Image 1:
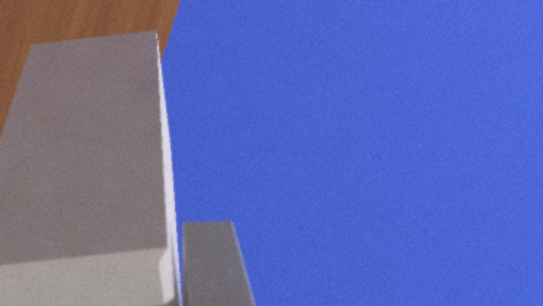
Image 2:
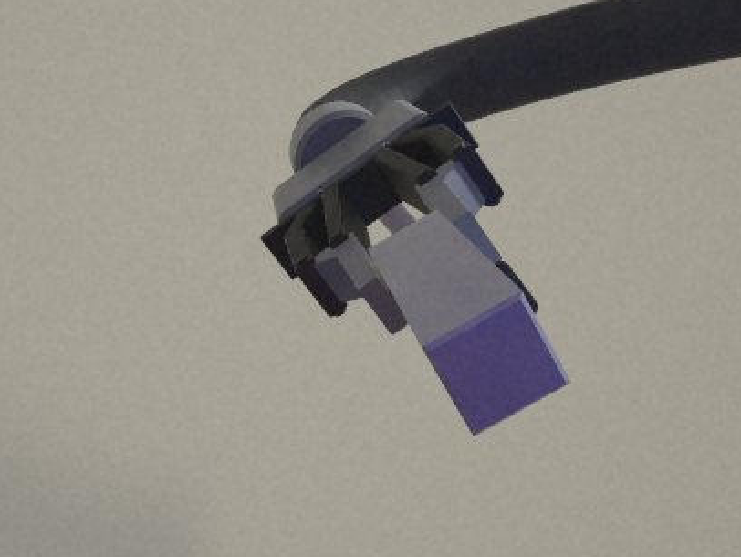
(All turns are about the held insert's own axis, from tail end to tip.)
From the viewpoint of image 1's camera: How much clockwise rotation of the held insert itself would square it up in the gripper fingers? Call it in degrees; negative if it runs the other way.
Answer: 6
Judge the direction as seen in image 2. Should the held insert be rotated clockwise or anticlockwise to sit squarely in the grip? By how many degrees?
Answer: anticlockwise, 6°
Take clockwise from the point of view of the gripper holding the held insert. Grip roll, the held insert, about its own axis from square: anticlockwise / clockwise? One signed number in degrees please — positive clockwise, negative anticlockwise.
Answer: -6
